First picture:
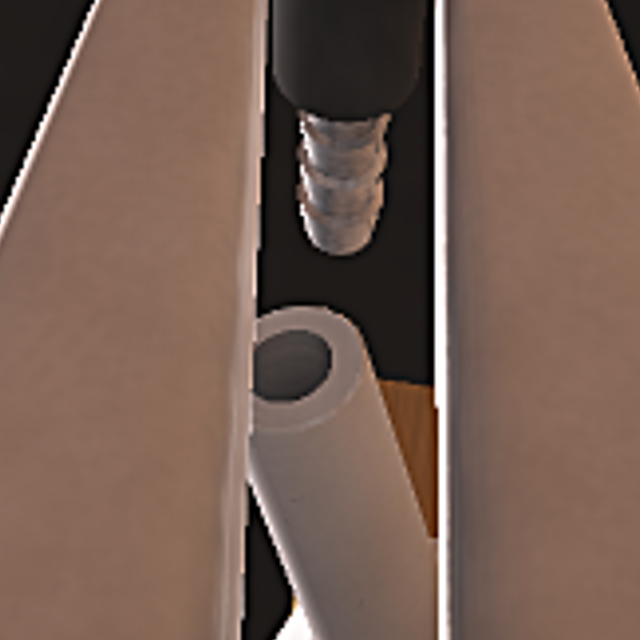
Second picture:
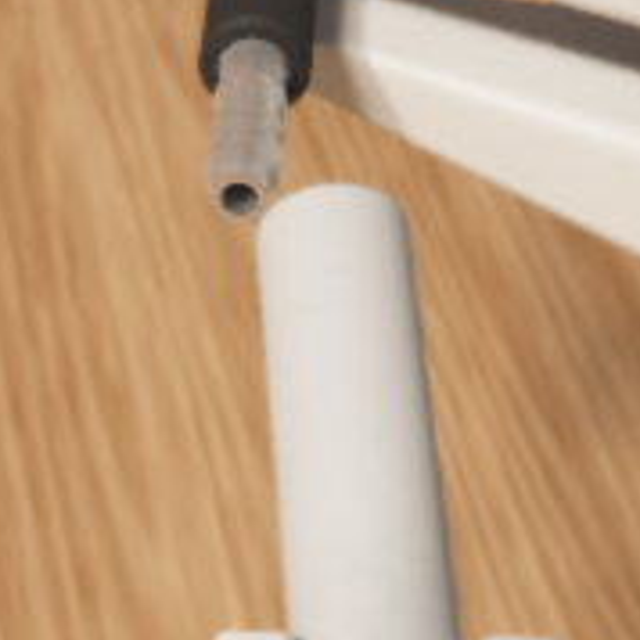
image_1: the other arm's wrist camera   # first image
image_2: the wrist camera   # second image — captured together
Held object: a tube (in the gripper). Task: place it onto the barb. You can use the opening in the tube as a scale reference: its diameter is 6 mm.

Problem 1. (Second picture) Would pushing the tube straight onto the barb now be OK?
Not yet. Swing the tube's rear end 8° to the left and 15° nearer to the camera, pivoting on its leading end. Move the tube 6.7 mm to the left and 2.9 mm further from the camera. Then slide it straight on.
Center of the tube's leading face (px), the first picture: (288, 365)
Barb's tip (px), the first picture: (339, 226)
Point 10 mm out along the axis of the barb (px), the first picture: (336, 308)
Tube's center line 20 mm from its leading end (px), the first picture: (355, 545)
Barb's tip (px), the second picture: (239, 199)
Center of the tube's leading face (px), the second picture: (332, 231)
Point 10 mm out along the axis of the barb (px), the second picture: (229, 287)
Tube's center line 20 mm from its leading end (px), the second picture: (359, 485)
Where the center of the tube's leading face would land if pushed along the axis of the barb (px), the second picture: (335, 174)
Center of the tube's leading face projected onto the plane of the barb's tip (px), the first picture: (289, 311)
